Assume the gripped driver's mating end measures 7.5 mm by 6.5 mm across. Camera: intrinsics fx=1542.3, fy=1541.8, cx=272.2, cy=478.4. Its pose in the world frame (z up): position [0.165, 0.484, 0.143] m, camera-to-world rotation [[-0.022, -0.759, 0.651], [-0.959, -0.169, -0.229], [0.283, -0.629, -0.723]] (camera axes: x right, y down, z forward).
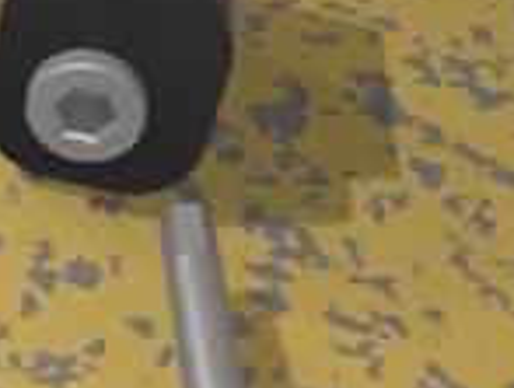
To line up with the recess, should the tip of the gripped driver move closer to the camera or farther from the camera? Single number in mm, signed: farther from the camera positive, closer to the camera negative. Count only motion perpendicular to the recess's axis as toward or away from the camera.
-6.2
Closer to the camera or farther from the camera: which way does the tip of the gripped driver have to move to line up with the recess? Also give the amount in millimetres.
6.2 mm closer
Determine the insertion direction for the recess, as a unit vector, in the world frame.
[1.00, 0.00, 0.00]
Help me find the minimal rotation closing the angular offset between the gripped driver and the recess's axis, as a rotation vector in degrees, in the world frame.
[0, 0, -8]
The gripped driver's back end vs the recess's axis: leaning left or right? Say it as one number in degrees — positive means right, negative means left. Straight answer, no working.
8
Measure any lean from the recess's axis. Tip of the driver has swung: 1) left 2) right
1
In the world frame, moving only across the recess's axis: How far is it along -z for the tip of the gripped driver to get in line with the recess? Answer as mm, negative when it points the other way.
-3.7
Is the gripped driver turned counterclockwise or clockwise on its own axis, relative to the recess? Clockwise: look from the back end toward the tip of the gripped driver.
counterclockwise
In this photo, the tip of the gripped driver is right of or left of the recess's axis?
right
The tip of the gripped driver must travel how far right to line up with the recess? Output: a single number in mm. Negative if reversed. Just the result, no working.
-13.9
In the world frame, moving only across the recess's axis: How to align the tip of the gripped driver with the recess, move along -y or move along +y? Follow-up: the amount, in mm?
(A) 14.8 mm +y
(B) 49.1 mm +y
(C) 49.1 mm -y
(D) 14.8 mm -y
A
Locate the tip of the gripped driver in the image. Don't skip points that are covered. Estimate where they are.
x=185, y=219
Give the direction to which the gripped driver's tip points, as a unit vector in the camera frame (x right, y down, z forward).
[-0.15, -0.78, 0.61]
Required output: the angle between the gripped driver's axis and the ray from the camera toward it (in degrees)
42
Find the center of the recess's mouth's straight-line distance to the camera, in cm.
21.4 cm
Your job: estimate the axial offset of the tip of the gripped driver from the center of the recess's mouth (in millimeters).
12.3
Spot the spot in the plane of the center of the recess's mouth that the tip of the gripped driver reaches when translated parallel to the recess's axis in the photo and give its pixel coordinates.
x=186, y=161
